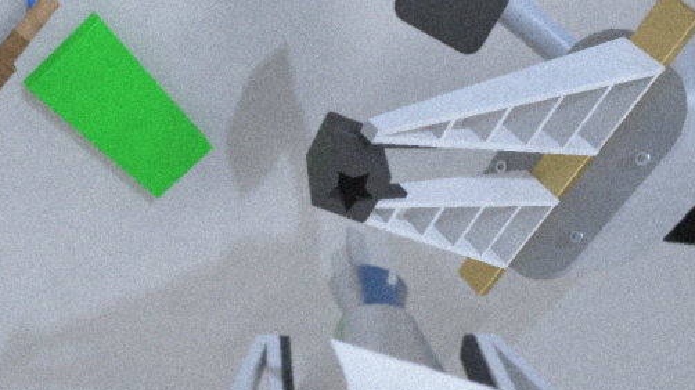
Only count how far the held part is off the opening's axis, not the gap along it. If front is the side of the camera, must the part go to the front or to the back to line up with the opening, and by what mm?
To the back, 19.3 mm.
